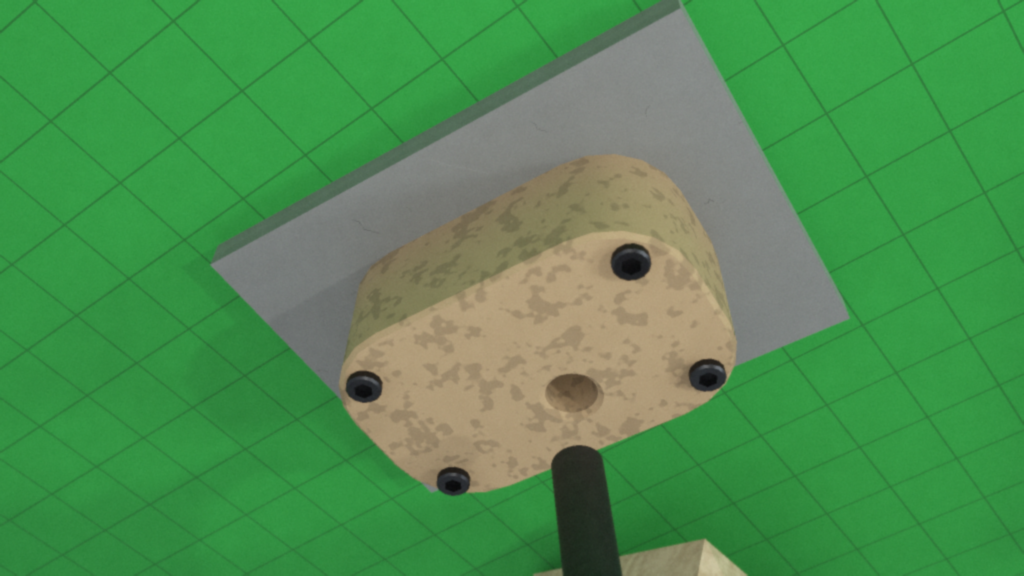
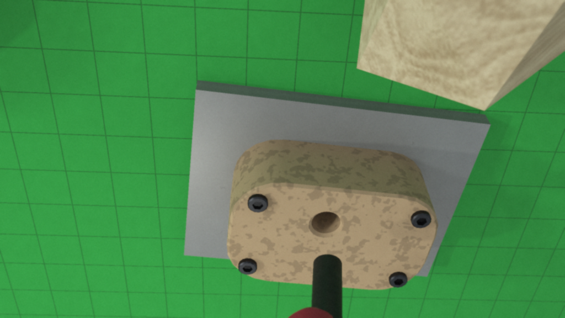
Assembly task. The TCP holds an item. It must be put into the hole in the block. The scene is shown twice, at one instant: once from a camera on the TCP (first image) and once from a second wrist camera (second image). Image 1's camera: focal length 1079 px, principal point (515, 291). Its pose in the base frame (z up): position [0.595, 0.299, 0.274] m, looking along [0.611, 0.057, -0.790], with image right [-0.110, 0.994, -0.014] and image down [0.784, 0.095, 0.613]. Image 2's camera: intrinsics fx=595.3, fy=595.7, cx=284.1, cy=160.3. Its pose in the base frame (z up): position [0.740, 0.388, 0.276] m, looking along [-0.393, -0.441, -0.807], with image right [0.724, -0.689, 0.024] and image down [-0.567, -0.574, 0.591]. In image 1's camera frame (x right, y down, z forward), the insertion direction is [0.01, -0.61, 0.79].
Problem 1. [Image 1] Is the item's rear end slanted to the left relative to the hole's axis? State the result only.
No
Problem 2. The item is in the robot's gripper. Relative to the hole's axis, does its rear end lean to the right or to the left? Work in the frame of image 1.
Right
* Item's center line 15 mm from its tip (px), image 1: (591, 565)
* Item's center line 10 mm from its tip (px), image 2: (326, 302)
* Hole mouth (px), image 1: (571, 397)
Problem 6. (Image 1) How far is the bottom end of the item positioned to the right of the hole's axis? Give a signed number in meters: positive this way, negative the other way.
0.0003
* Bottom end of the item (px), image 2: (327, 264)
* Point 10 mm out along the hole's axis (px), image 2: (330, 256)
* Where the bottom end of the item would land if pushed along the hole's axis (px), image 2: (323, 225)
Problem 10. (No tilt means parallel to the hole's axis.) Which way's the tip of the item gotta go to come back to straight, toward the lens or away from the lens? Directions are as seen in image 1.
Toward
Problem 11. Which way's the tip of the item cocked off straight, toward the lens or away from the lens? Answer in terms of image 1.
Away
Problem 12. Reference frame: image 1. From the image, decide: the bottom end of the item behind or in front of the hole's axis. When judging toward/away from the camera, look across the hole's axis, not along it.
In front
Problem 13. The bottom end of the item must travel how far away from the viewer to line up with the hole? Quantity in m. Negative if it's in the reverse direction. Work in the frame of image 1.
0.0006
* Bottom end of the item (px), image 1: (577, 464)
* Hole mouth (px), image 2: (326, 224)
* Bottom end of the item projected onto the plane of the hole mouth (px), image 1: (574, 393)
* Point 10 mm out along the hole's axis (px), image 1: (573, 456)
